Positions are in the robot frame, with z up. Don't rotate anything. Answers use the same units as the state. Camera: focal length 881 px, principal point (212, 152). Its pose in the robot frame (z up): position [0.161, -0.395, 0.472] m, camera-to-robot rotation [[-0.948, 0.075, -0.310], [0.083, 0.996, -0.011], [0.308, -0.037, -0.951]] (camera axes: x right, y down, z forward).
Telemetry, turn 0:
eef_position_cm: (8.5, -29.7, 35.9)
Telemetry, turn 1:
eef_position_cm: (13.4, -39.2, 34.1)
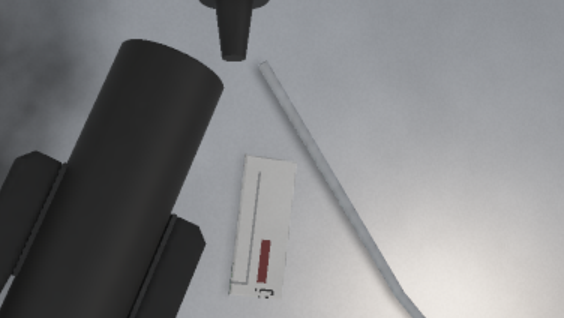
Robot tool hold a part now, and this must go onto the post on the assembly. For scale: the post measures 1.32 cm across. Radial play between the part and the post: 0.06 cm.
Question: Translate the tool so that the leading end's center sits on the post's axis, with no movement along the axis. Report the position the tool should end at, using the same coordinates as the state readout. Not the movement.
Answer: (12.3, -39.0, 33.6)
